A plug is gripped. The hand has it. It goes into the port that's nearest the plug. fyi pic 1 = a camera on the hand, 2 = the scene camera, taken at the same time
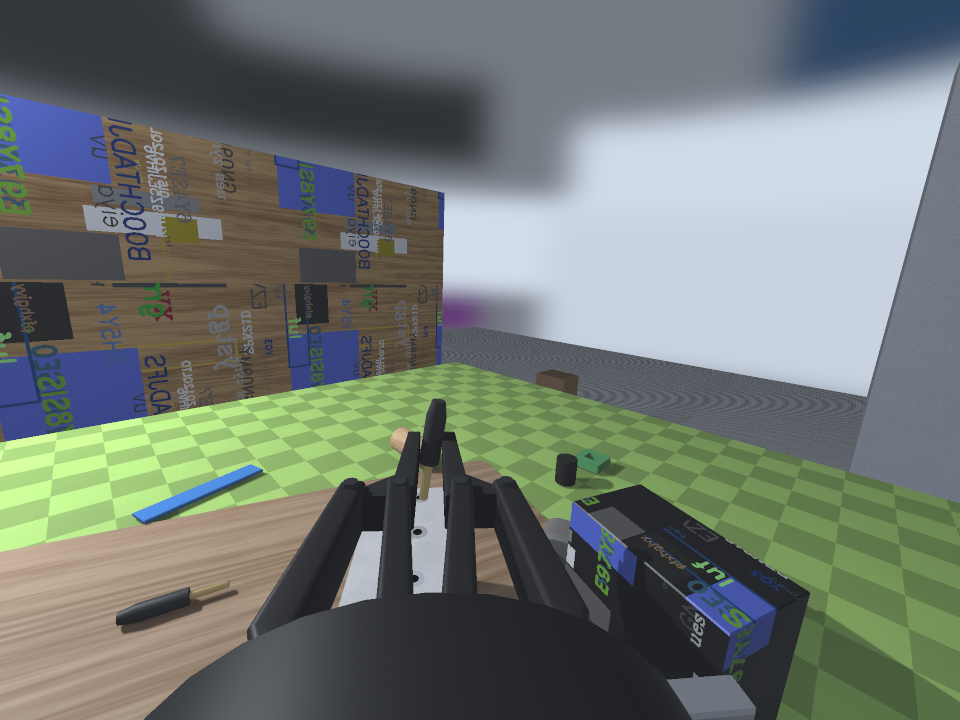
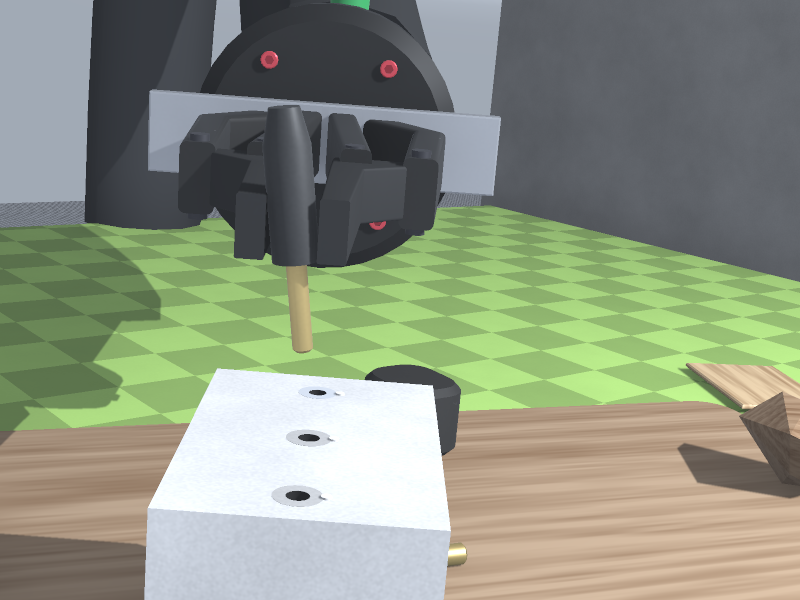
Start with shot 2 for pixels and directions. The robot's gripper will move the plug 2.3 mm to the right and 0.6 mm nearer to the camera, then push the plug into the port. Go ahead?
Not yet. Swing the plug's rear end 8.0° to the right, pivoting on its leading end. Then make that move, and guide it straight in.
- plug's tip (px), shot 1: (423, 498)
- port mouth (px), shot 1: (417, 532)
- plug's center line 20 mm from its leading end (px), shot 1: (429, 457)
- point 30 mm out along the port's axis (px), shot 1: (417, 473)
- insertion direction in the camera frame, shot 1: [-0.04, 0.97, 0.22]
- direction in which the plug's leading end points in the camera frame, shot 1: [-0.17, 0.97, 0.17]
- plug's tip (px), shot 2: (303, 351)
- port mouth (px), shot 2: (308, 437)
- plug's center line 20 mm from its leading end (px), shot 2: (295, 250)
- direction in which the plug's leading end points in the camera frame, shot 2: [0.05, 0.96, 0.27]
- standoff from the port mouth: 17.5 mm
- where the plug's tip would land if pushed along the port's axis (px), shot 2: (297, 436)
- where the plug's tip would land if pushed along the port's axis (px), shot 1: (422, 532)
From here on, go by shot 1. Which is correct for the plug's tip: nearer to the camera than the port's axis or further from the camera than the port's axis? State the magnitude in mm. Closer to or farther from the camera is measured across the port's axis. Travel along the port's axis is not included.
0.6 mm nearer
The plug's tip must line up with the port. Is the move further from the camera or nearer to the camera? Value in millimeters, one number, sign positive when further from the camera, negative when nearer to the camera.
+0.6
